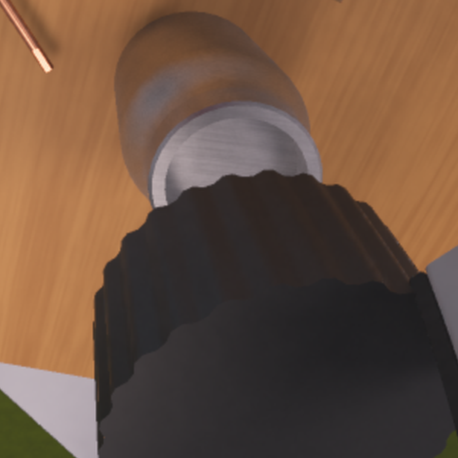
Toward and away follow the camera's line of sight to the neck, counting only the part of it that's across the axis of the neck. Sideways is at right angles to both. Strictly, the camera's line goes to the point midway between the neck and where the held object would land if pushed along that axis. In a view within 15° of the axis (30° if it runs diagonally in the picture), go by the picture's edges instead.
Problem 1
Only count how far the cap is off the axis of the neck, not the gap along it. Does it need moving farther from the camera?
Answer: Yes.
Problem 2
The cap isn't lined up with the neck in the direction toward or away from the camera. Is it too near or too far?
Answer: Too near
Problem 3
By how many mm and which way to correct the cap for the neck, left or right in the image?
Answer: 6.6 mm right
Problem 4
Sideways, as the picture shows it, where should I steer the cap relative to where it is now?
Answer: Further right
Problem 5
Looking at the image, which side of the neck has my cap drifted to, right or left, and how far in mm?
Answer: Left, 6.6 mm
